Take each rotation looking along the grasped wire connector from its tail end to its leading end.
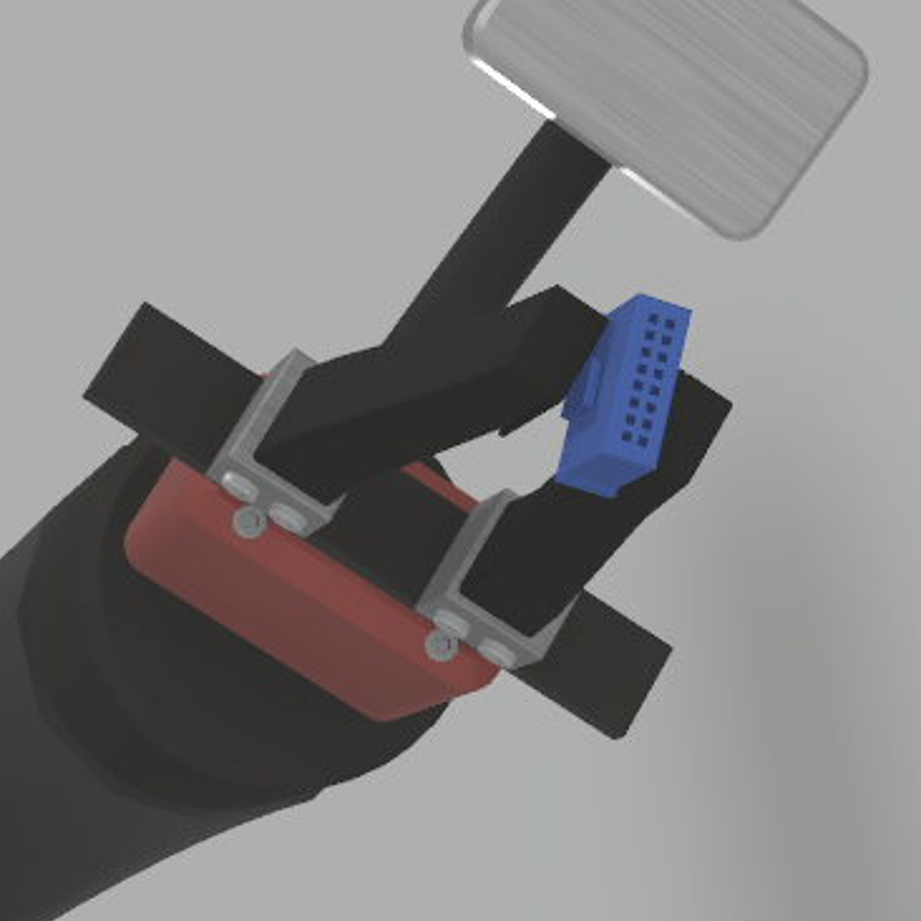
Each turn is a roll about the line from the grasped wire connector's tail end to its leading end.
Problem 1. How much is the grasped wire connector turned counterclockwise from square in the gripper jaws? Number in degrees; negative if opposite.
-17
